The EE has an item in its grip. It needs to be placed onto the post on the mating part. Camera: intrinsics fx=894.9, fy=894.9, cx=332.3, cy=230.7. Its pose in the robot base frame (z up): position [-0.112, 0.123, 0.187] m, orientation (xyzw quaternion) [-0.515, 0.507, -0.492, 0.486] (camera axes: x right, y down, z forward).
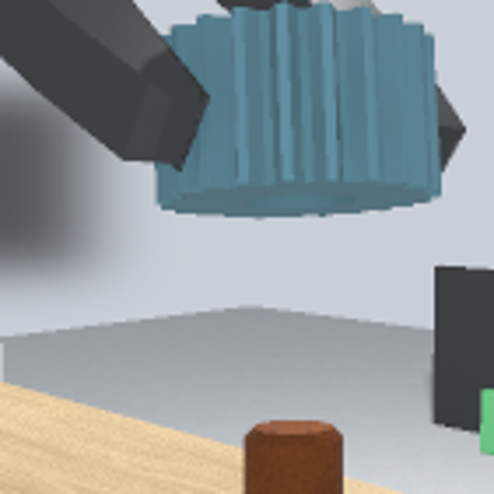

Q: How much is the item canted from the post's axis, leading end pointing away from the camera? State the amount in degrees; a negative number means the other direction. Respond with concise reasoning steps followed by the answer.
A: If it were straight, the item would be seen about 94° from end-on
It's seen about 97° from end-on
Its back end leans 97 - 94 = 3° away from the camera, so its leading end points toward the camera
Final answer: -3
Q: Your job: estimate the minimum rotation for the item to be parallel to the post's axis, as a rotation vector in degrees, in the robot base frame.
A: [2, -3, 0]
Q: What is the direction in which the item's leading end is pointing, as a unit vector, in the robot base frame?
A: [-0.14, -0.05, -0.99]
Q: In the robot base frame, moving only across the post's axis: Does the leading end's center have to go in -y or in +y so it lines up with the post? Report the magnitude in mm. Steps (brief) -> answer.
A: Move right ≈ -0.8 mm, along [0.04, -1.00, 0.01]
Move away from the camera ≈ 4.6 mm, along [1.00, 0.04, -0.08]
y: -0.8 × -1.0 + 4.6 × 0.04 = 1.0 mm
Final answer: +y, 1.0 mm
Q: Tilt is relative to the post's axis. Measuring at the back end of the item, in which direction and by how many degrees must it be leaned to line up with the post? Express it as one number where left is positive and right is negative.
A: -2°
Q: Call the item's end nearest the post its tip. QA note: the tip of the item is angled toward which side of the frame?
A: Right
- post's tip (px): (293, 426)
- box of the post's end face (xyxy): [253, 419, 332, 434]
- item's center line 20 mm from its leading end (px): (294, 54)
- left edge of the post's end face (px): (253, 426)
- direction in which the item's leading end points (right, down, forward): [0.04, 0.99, -0.09]
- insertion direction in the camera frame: [0.00, 1.00, -0.04]
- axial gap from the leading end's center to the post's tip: 30.4 mm
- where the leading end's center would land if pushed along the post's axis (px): (299, 432)
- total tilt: 4 degrees
